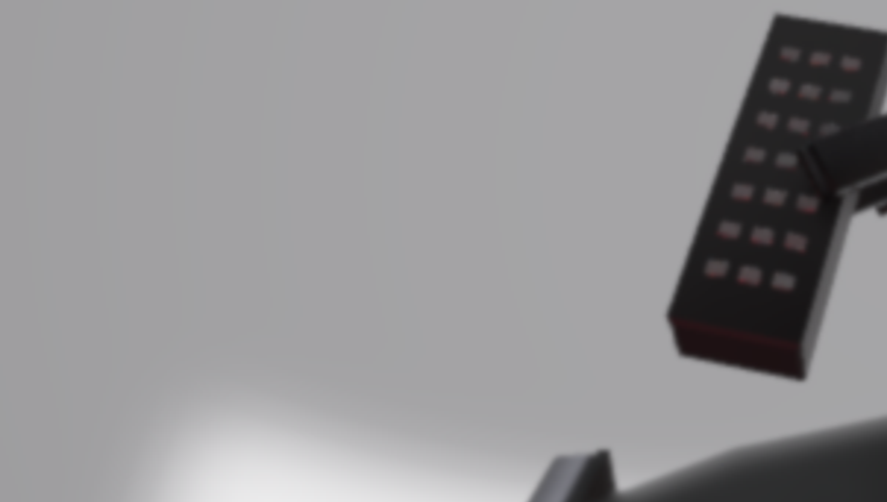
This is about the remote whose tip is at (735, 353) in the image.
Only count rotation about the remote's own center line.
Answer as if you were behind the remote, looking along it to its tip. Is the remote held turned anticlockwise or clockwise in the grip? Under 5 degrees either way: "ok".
clockwise
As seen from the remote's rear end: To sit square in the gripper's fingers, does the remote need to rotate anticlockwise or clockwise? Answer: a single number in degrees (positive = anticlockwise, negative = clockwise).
31
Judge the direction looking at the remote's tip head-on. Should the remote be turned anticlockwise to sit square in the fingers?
no
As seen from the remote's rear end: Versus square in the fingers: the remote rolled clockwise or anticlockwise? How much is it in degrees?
clockwise, 31 degrees
